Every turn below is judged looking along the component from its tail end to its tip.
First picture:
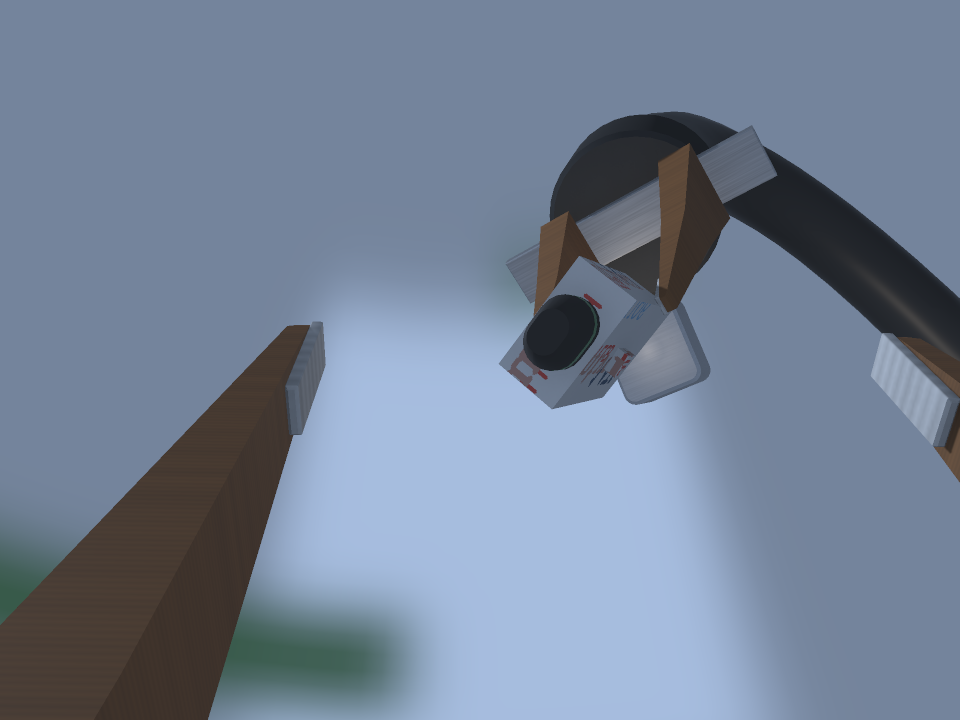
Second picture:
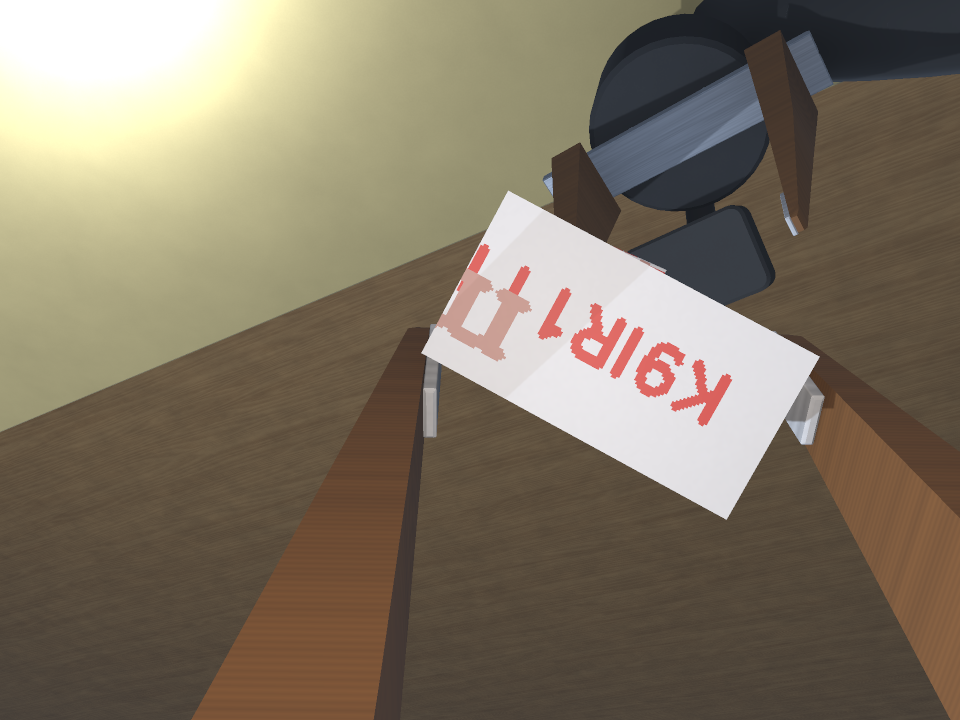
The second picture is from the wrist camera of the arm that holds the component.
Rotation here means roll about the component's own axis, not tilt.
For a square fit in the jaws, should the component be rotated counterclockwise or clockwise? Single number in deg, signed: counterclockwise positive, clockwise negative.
27
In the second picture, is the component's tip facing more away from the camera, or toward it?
away
